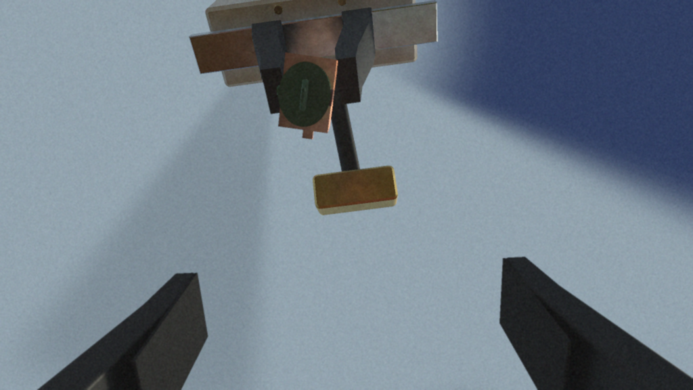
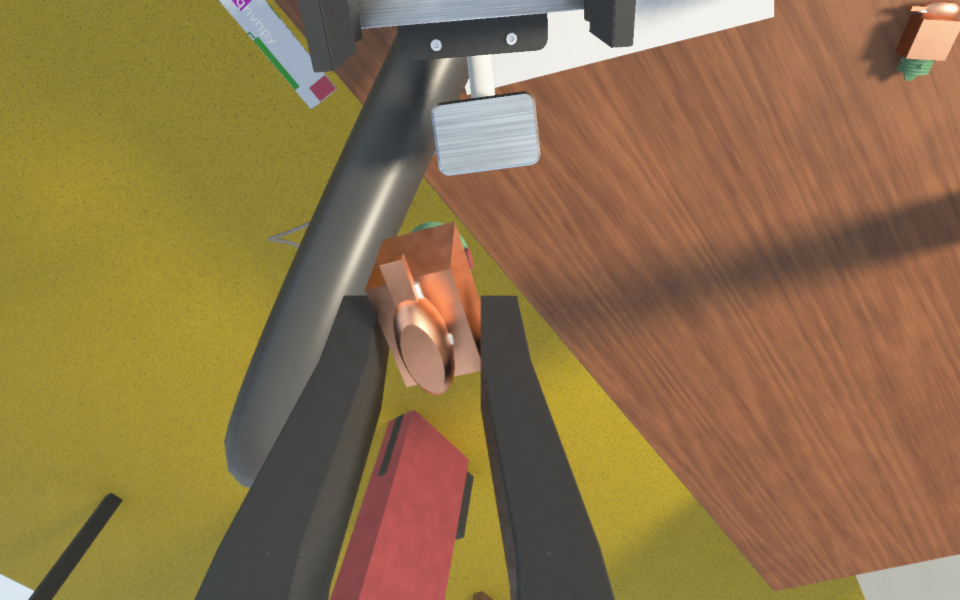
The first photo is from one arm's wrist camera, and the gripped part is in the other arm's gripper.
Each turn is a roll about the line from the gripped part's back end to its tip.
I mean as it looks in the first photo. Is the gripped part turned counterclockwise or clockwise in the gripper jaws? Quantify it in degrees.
clockwise, 15 deg
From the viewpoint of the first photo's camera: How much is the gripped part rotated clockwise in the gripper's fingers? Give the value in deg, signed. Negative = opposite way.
15
